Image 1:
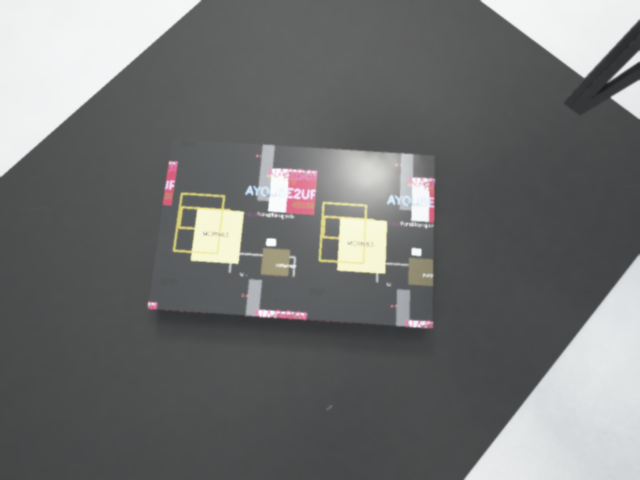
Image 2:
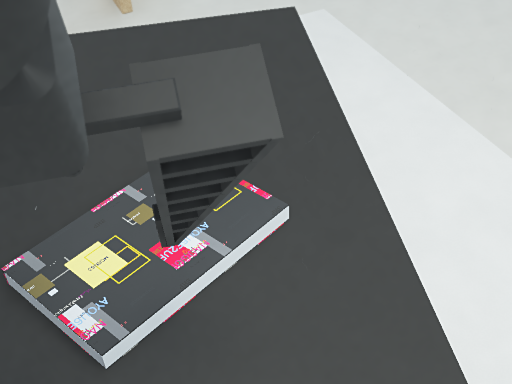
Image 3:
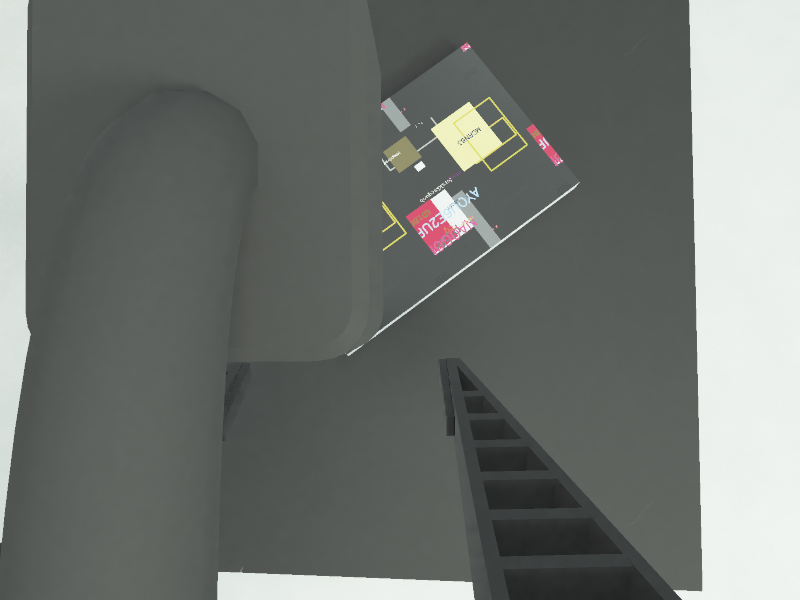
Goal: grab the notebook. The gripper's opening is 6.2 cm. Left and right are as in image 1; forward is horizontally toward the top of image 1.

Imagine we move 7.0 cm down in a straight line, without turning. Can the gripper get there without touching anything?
Yes.
